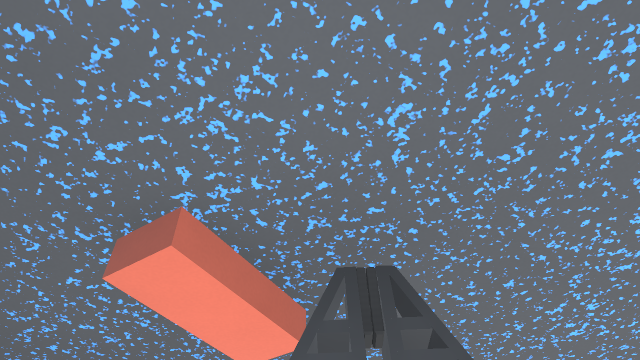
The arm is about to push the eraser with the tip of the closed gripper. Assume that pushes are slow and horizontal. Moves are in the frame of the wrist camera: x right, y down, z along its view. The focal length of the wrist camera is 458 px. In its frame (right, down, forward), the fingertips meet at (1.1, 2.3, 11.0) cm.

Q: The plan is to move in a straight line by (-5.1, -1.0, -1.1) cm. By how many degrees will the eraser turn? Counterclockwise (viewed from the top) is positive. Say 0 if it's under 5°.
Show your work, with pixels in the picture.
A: The push goes from (364, 274) to (133, 239).
In the picture, it goes mostly left.
The center of mass is at (217, 296). Projected to the push's height, it's at (217, 301).
The push's line passes above the center of mass.
Pushing left, above the center of mass, turns it counterclockwise.
Answer: 25
